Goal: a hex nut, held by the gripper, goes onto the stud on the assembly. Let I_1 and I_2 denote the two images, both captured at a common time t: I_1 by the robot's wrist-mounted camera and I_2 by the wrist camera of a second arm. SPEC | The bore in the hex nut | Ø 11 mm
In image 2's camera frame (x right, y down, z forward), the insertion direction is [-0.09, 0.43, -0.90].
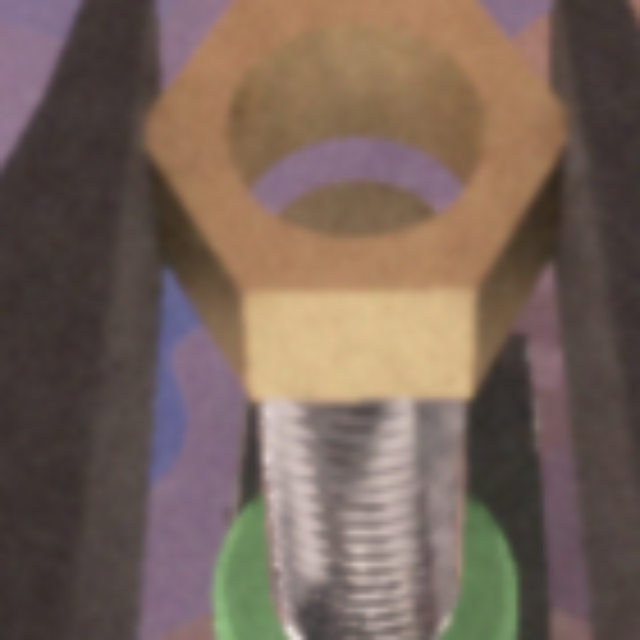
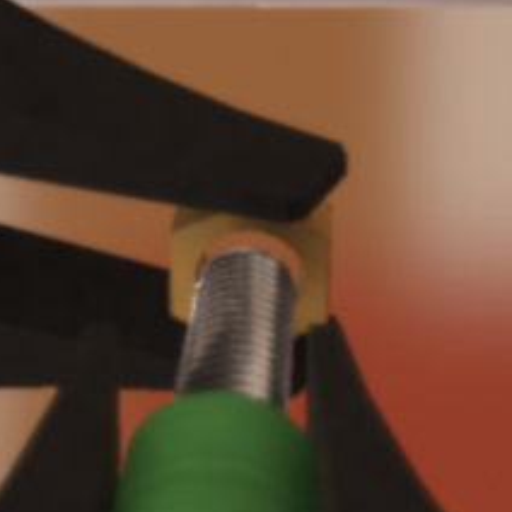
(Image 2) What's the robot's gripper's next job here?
It's lined up and straight, so slide it straight on.
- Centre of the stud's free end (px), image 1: (359, 265)
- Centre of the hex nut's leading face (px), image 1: (358, 240)
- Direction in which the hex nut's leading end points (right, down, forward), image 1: [0.03, 0.70, 0.71]
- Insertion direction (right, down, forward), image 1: [0.03, 0.70, 0.71]
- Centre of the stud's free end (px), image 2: (246, 287)
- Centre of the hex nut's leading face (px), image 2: (249, 279)
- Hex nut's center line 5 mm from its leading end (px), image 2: (252, 256)
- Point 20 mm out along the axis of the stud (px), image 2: (258, 198)
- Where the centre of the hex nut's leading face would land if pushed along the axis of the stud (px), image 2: (248, 288)
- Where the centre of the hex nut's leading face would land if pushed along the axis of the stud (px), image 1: (358, 261)

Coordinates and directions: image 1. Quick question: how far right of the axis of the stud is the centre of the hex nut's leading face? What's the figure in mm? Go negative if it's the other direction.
0.0

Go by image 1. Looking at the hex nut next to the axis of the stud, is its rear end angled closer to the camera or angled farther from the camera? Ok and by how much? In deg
0°
